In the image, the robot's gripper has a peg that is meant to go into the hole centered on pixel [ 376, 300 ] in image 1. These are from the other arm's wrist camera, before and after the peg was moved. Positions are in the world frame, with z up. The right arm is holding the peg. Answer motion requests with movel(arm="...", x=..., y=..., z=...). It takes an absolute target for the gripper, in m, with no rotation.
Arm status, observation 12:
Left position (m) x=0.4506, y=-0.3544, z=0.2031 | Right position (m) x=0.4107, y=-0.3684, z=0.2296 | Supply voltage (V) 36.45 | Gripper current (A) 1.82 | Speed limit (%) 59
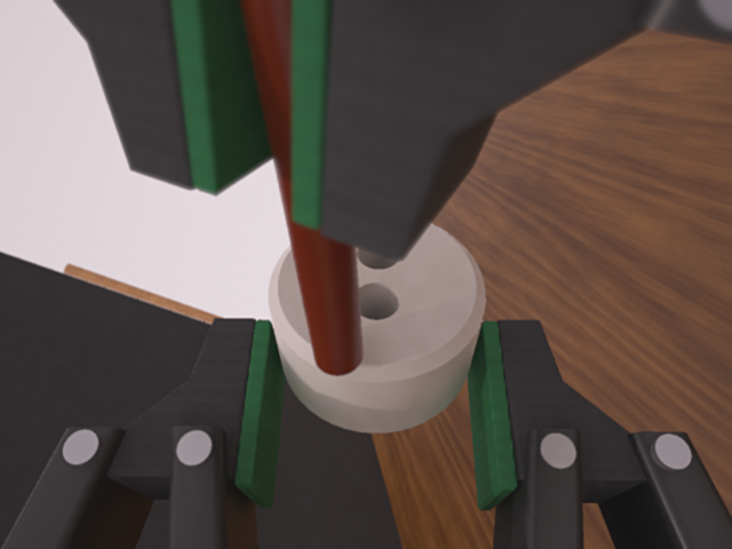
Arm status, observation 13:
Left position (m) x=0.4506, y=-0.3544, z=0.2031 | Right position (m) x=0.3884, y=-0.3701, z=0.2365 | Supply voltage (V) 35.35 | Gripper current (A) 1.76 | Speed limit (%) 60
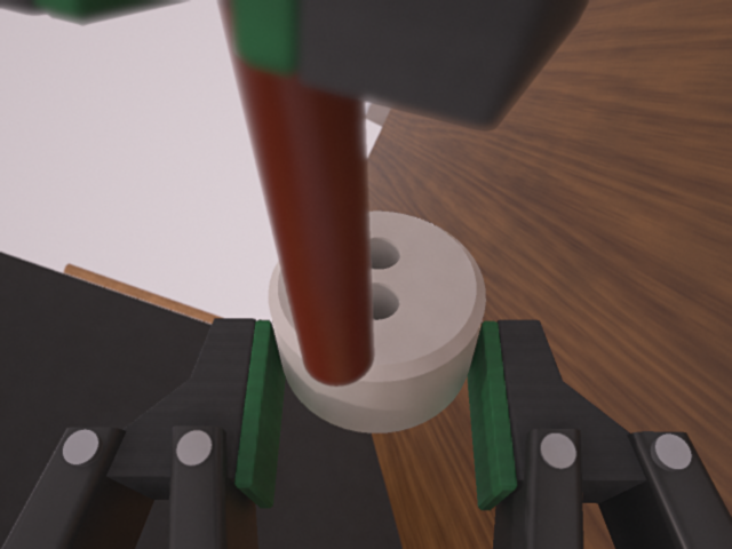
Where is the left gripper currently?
x=0.4506, y=-0.3544, z=0.2031
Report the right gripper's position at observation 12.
x=0.4107, y=-0.3684, z=0.2296
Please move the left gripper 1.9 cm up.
movel(arm="left", x=0.4506, y=-0.3544, z=0.2221)
